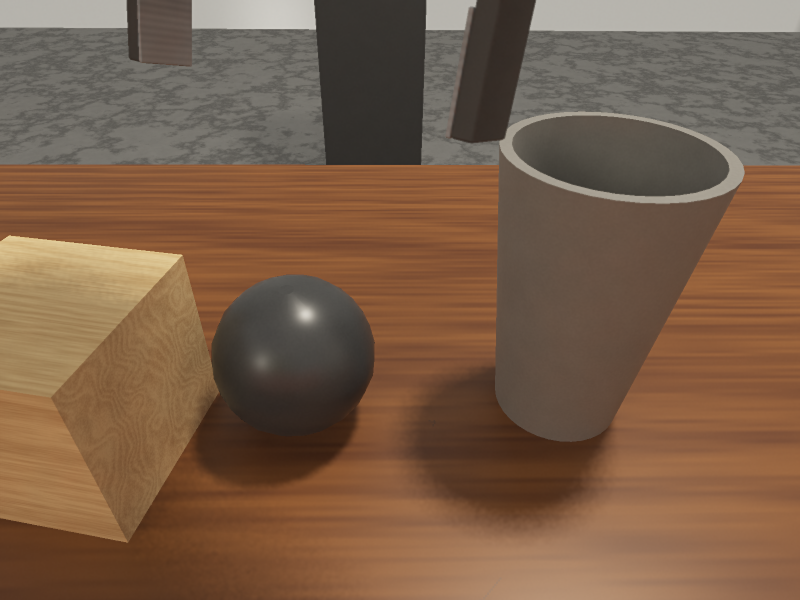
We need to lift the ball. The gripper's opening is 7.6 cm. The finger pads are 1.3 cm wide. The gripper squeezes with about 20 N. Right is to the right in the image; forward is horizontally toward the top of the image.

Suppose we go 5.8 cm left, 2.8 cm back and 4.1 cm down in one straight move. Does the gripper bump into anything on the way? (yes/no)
no
